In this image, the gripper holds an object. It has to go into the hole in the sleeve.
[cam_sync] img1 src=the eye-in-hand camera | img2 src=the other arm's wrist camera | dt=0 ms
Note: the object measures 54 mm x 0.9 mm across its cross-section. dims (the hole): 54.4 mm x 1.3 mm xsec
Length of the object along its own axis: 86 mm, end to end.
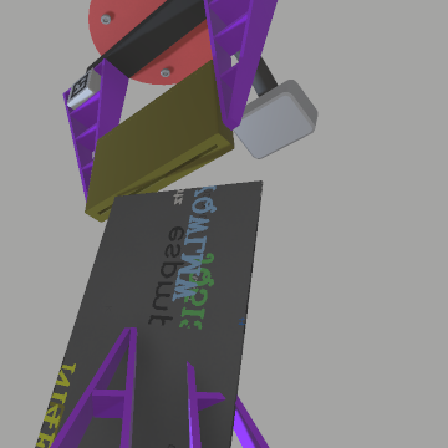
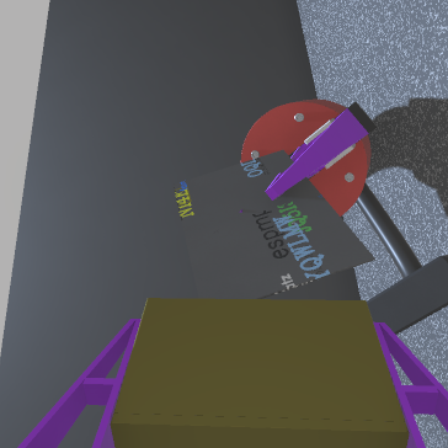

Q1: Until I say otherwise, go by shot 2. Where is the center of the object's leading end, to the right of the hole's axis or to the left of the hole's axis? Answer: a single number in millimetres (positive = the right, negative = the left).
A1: 10.8
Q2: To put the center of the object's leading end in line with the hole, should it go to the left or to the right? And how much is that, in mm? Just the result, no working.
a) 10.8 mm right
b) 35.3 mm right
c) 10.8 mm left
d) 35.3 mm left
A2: c
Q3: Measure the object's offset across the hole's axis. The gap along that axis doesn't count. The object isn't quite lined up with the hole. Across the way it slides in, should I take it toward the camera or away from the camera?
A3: away
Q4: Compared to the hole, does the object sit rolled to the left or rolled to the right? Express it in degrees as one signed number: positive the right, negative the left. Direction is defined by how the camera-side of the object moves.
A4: -12
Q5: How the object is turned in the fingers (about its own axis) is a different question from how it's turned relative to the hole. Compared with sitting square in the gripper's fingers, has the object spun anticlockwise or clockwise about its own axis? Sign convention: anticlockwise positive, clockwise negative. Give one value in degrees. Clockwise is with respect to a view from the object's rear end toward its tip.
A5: 32
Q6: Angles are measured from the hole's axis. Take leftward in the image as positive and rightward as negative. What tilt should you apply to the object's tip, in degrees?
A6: 15°
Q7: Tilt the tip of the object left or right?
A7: Left
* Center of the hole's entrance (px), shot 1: (152, 183)
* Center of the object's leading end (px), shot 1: (181, 189)
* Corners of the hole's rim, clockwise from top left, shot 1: (99, 212), (213, 146), (216, 148), (102, 213)
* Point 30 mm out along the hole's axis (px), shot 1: (148, 262)
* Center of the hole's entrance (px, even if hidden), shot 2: (255, 311)
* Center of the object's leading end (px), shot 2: (290, 288)
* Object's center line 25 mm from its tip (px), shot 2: (266, 240)
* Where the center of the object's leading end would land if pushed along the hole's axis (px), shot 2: (292, 305)
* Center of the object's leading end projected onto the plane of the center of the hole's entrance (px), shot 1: (181, 173)
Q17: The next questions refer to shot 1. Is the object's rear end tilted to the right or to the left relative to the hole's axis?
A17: Left
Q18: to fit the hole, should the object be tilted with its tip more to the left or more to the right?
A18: left
